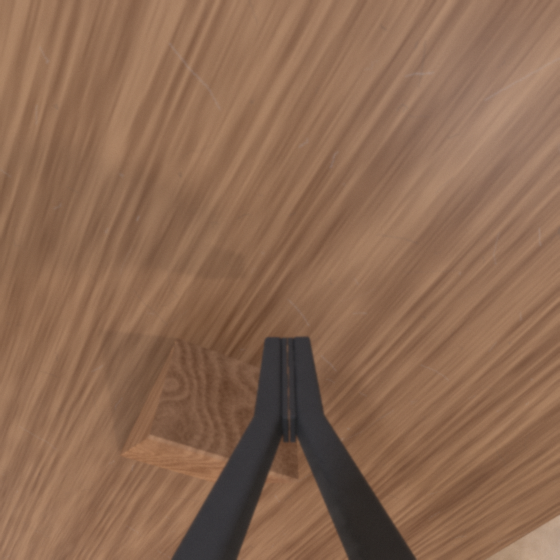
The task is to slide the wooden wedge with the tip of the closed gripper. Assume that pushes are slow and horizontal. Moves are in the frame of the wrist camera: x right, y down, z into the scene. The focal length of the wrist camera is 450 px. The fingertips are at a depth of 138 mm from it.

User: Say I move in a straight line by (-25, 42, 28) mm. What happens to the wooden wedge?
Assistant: It slides along with almost no turn.
